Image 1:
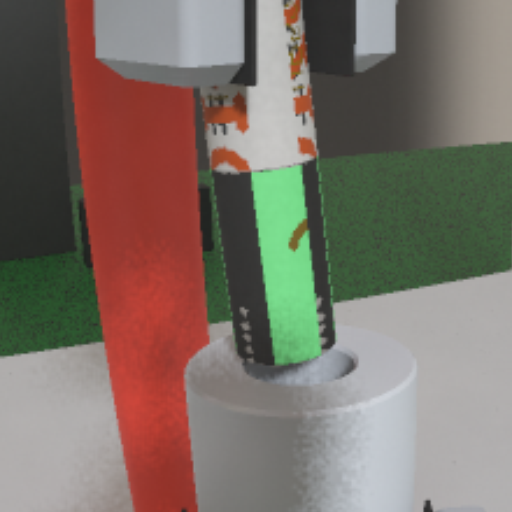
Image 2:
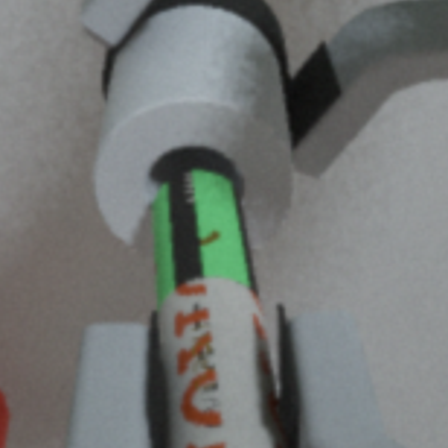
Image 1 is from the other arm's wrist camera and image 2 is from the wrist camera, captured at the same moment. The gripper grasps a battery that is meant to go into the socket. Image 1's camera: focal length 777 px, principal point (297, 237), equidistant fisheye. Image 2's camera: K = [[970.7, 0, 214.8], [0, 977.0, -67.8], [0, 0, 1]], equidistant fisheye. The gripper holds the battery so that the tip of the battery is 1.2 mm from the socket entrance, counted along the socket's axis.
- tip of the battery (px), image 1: (286, 346)
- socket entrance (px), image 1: (300, 361)
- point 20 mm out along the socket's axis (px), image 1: (293, 168)
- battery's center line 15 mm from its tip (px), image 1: (269, 206)
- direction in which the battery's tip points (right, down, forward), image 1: [0.11, 0.96, 0.26]
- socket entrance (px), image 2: (193, 188)
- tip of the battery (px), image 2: (196, 207)
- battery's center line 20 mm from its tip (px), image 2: (210, 320)
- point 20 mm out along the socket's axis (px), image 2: (191, 295)
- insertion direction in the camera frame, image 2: [-0.01, -0.31, 0.95]
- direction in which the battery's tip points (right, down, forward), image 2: [-0.08, -0.33, 0.94]
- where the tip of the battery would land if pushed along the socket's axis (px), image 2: (197, 201)
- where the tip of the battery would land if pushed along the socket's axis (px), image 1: (286, 357)
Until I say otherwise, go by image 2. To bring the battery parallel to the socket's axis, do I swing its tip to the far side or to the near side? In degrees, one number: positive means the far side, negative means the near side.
+1
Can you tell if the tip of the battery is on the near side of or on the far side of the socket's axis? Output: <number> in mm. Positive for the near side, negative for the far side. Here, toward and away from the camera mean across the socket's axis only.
-2
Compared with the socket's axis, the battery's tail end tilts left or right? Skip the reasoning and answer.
right
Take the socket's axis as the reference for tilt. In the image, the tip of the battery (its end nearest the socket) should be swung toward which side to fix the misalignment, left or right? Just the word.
right
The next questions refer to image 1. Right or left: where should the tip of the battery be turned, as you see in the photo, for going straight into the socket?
left
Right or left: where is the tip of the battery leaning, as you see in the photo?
right
